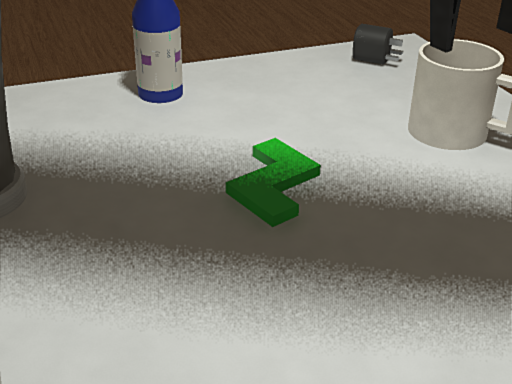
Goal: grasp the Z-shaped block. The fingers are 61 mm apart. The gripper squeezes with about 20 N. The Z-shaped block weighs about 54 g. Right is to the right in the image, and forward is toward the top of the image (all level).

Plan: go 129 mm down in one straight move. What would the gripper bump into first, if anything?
Nothing
